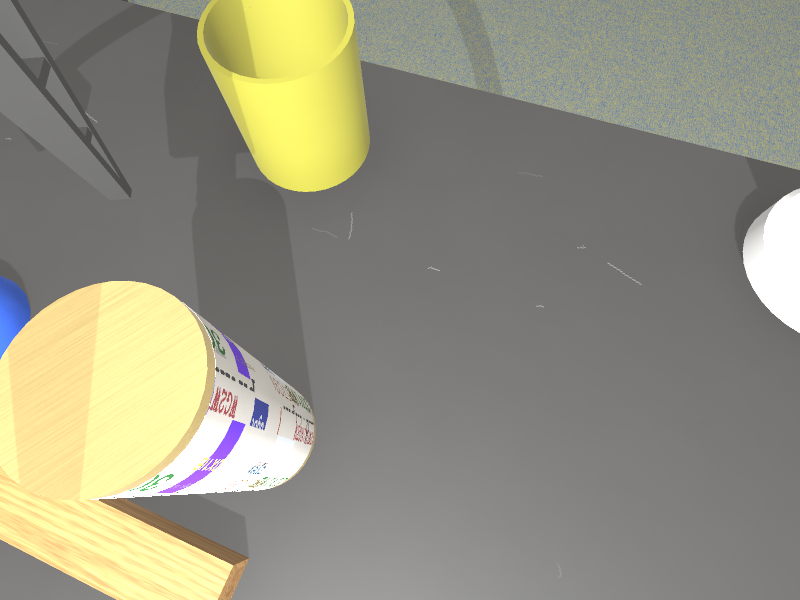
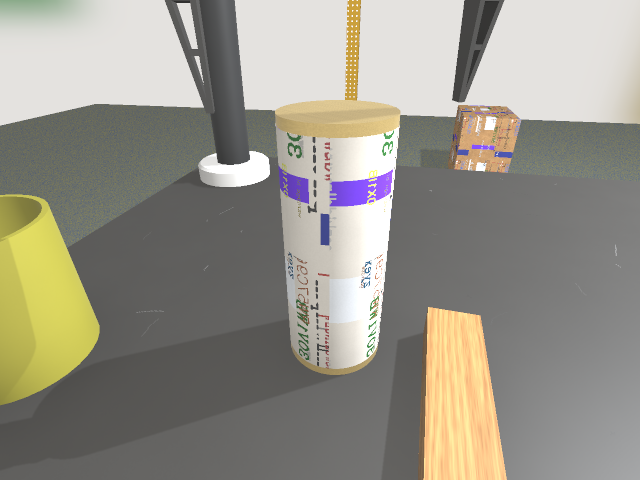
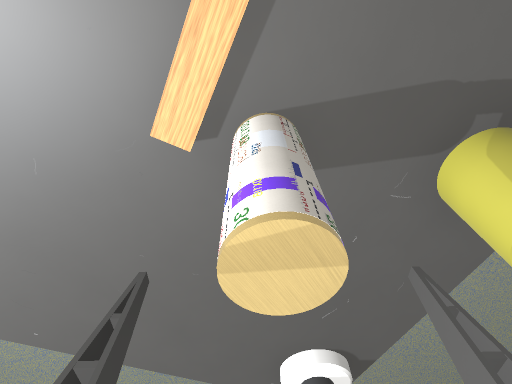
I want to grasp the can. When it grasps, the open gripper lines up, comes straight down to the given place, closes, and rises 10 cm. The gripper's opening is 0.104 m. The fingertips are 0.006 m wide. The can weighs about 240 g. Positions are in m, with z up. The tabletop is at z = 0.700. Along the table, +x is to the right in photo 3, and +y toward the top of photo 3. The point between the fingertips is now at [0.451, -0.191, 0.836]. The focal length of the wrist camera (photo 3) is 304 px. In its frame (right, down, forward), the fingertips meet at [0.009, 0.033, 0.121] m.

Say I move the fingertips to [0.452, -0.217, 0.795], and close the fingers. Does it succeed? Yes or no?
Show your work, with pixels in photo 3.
Open fingertips: [180, 255] and [366, 251]
Their height above the table: 0.095 m
Way in: clear.
The fingers overlap it by 0.039 m from their tips.
They meet a corner or a slope.
That's too steep for friction to hold.
Answer: No

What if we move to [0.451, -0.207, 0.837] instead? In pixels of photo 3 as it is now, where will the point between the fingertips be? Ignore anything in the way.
[278, 305]

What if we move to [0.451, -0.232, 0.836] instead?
[276, 337]

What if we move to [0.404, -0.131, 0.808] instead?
[153, 104]
